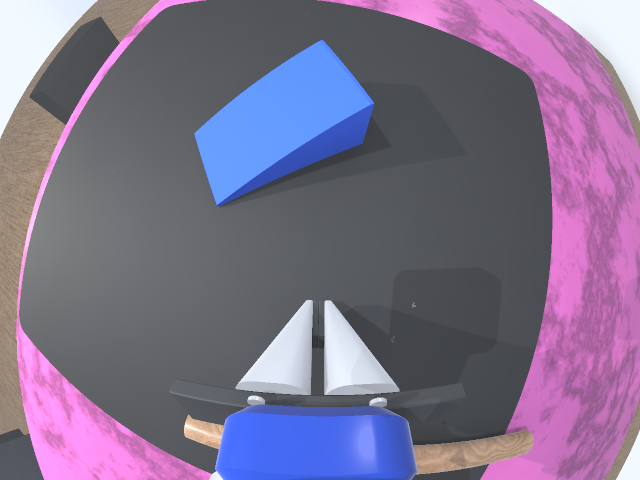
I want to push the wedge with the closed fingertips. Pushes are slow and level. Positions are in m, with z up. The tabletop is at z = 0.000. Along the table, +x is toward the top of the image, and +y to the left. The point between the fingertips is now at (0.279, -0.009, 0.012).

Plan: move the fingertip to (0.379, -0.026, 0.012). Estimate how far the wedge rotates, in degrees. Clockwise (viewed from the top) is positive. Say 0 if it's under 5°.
-18

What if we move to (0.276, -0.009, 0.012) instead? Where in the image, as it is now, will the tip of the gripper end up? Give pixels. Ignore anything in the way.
(318, 313)
